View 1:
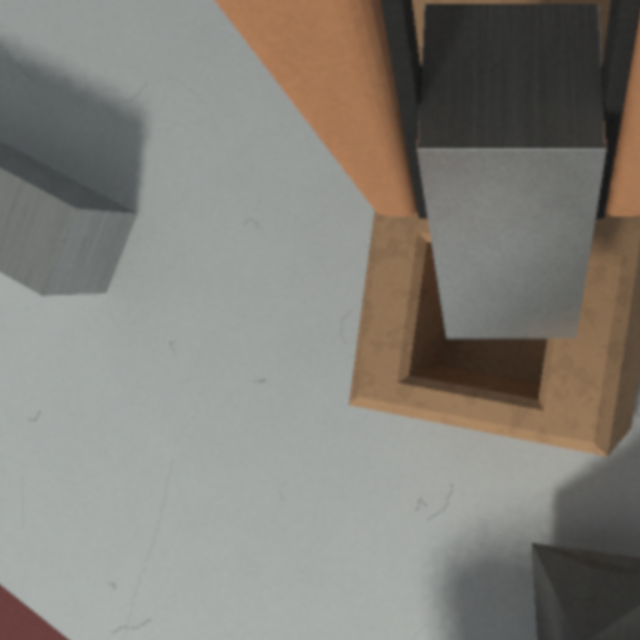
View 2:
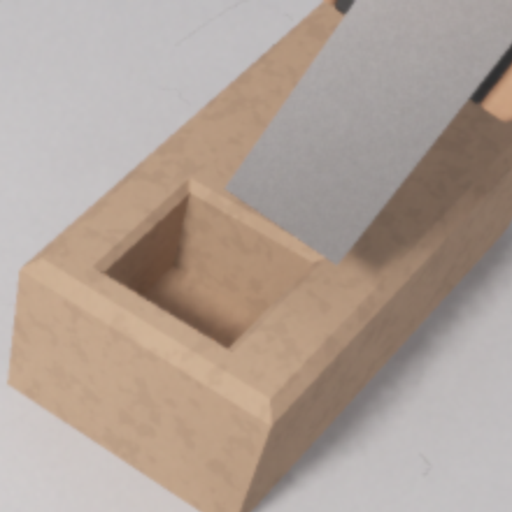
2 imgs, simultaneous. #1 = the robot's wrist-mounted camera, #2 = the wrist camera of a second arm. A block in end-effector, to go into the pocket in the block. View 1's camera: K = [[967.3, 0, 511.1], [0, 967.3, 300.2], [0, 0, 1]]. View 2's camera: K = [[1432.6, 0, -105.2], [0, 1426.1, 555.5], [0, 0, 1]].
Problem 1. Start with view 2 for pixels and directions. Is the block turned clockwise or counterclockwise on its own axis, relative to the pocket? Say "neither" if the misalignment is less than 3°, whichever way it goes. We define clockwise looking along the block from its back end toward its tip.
counterclockwise
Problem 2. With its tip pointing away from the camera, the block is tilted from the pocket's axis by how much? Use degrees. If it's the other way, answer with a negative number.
-24
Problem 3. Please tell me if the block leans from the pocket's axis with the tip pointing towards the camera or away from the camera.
towards
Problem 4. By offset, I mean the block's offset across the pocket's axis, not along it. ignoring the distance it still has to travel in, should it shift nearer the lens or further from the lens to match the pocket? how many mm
nearer the lens, 4 mm
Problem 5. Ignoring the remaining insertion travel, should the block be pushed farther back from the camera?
No.
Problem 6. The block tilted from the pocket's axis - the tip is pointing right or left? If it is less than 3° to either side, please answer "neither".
left
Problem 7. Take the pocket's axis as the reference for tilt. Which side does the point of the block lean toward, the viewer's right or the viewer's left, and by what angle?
The viewer's left, 19°
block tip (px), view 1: (511, 280)
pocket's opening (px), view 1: (479, 320)
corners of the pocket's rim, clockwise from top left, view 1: (424, 241), (557, 261), (536, 401), (405, 376)
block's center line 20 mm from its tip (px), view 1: (511, 204)
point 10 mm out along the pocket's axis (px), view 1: (458, 324)
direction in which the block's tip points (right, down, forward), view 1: [0.00, 0.42, 0.91]
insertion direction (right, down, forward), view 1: [0.26, -0.03, 0.97]
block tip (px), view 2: (291, 209)
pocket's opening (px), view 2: (210, 261)
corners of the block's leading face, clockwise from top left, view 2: (249, 158), (354, 229), (336, 266), (224, 189)
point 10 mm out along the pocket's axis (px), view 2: (224, 206)
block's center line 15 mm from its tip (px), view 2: (364, 110)
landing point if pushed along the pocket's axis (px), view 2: (276, 255)
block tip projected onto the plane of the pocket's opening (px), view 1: (526, 279)
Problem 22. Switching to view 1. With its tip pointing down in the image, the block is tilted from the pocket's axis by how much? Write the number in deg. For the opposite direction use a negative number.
25
